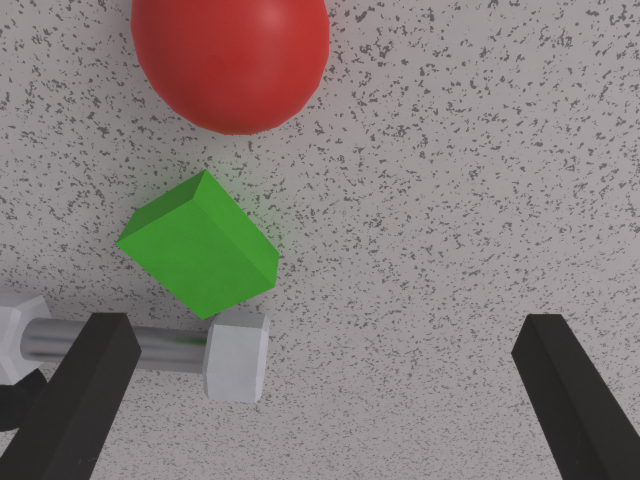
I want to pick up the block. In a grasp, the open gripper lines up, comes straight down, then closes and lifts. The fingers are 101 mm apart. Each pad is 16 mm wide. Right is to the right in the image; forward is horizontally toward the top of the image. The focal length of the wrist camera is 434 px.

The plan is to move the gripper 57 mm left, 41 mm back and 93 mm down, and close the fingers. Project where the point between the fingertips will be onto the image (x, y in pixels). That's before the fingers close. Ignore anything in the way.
(209, 238)

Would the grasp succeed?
Yes.
